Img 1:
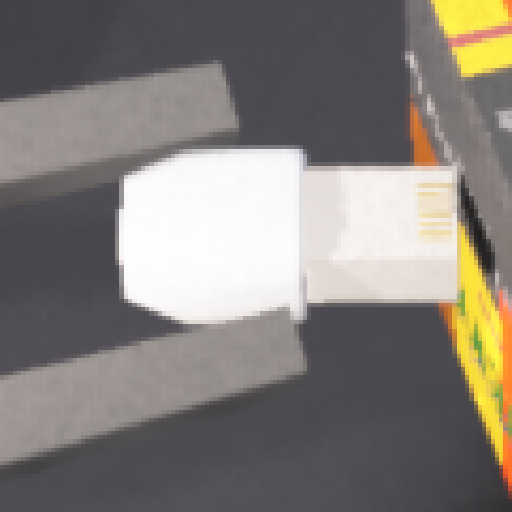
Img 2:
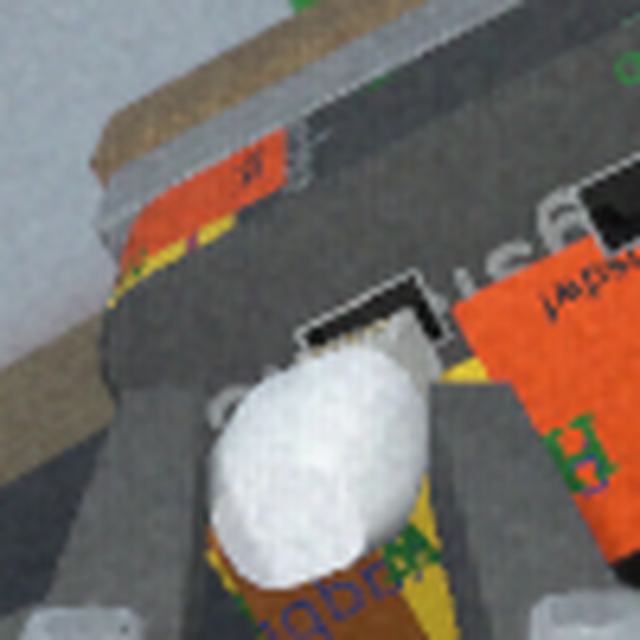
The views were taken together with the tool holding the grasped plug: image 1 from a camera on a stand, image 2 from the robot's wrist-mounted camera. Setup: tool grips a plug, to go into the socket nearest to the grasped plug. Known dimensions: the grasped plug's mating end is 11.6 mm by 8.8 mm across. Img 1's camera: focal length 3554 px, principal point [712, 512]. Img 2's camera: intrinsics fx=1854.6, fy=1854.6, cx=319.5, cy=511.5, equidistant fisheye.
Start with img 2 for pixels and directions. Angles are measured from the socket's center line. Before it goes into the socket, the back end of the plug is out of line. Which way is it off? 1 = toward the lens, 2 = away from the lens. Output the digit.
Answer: 2
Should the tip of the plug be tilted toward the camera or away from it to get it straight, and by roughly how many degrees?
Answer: Away from the camera, 3°
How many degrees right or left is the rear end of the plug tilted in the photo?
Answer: 15° left.
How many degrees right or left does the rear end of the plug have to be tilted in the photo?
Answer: 15° right.
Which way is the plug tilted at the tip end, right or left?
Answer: Right
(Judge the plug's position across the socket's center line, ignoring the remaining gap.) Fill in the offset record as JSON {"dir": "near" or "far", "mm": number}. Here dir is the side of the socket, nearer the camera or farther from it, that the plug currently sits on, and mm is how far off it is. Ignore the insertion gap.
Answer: {"dir": "far", "mm": 1.9}
